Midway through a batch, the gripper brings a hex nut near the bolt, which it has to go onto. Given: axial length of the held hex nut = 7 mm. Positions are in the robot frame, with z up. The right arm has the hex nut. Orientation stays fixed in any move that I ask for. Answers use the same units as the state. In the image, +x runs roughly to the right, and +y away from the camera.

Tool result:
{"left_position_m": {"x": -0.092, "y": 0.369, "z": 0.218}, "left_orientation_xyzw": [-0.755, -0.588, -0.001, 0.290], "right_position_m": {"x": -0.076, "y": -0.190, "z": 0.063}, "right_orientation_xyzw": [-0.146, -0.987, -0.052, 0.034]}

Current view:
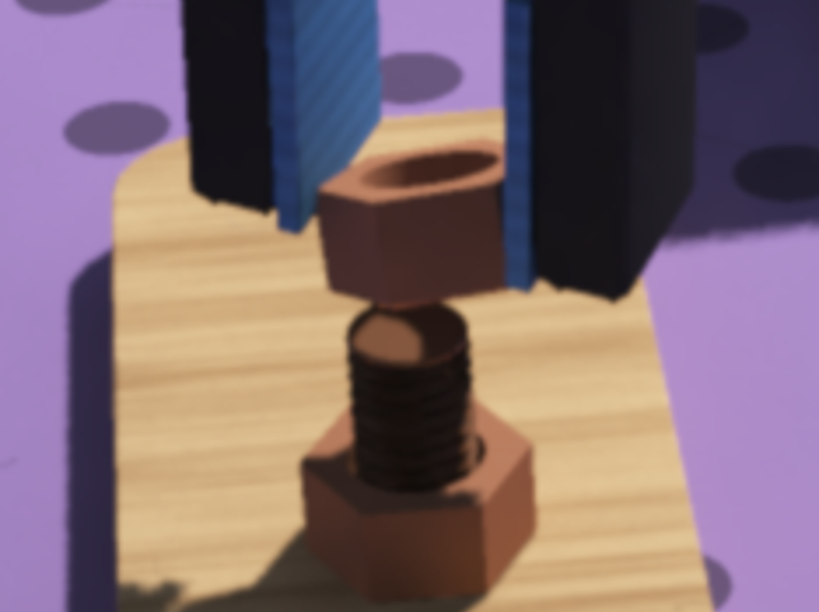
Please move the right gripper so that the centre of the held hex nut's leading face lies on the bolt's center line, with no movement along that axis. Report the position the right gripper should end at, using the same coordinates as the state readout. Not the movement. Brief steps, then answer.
Now at {"x": -0.076, "y": -0.190, "z": 0.063}
Move by {"x": -0.003, "y": -0.001, "z": 0.000}
x: -0.076 - 0.003 = -0.079
y: -0.190 - 0.001 = -0.191
z: 0.063 + 0.000 = 0.063
So: {"x": -0.079, "y": -0.191, "z": 0.063}
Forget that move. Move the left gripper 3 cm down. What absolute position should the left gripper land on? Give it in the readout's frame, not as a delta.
{"x": -0.092, "y": 0.369, "z": 0.188}
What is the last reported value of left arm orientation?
[-0.755, -0.588, -0.001, 0.290]
